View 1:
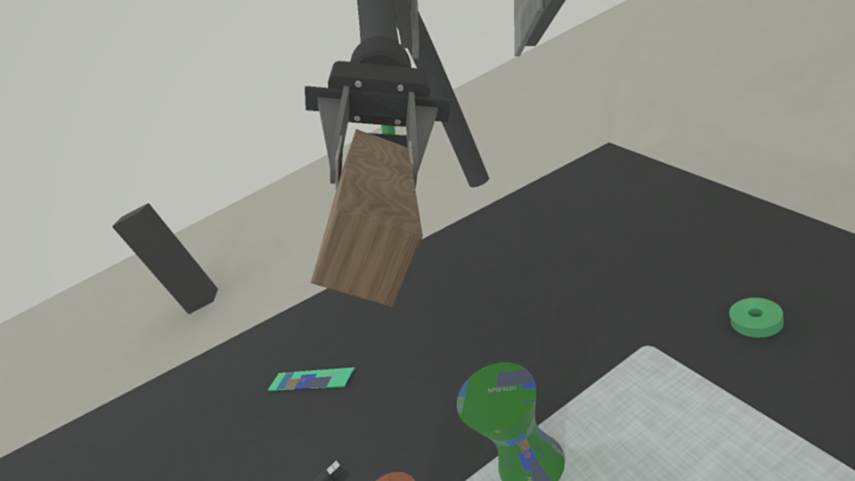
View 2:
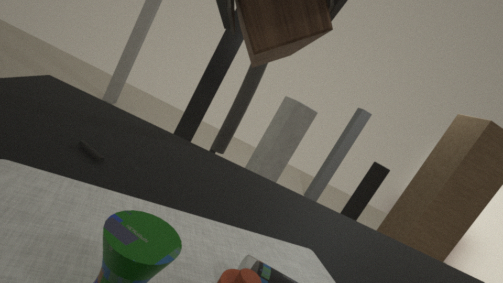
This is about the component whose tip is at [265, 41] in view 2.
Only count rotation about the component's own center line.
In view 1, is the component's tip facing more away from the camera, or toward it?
Toward
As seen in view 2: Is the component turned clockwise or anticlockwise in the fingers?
Anticlockwise
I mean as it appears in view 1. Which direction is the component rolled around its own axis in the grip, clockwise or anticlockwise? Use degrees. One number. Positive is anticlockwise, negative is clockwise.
-16
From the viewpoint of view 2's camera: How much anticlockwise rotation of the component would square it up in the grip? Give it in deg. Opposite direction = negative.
-16
